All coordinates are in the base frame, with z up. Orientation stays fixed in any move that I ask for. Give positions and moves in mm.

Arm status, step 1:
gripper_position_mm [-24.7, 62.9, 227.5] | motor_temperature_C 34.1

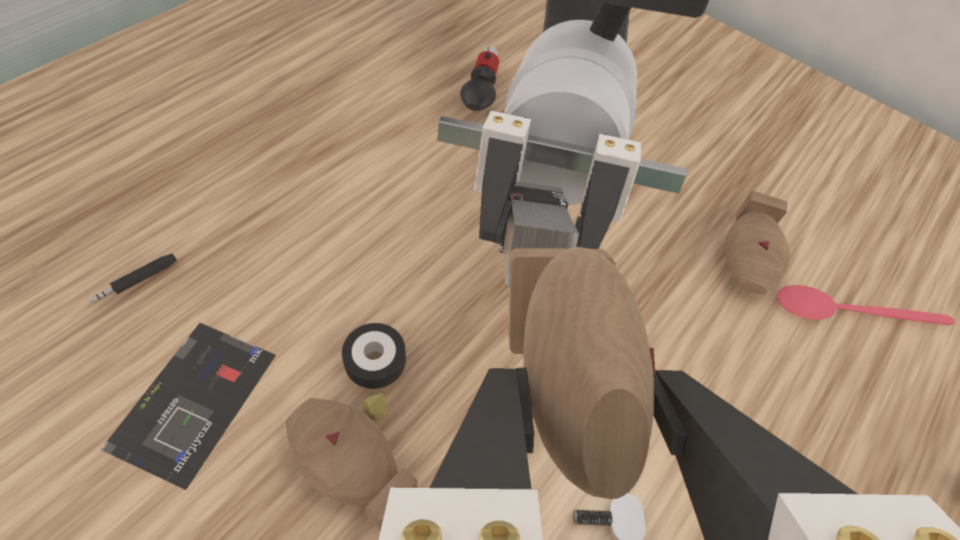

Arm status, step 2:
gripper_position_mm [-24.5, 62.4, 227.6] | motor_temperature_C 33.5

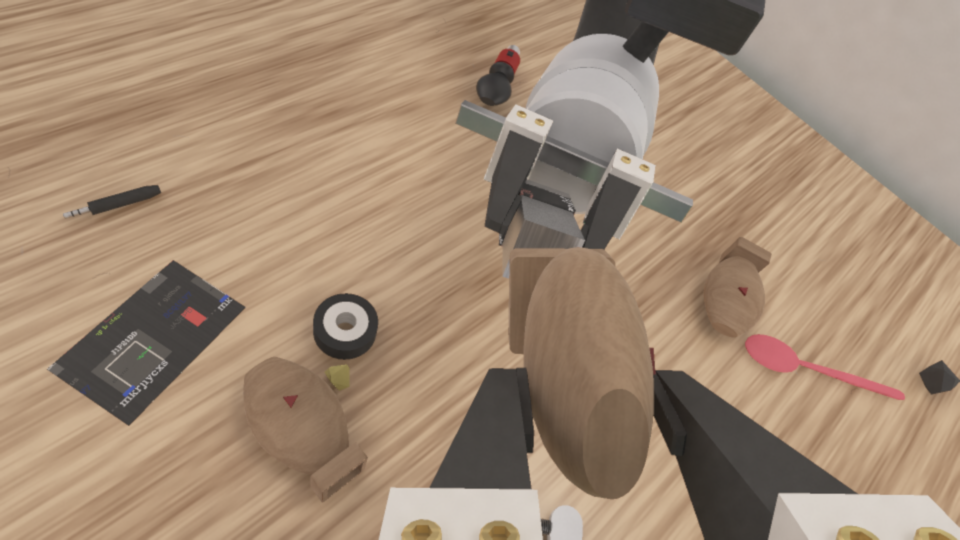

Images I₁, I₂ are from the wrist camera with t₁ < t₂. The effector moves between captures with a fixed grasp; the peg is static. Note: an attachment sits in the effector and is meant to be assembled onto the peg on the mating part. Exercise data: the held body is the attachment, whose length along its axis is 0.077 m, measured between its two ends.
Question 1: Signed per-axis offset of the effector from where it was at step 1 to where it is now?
[0.2, -0.5, 0.1]
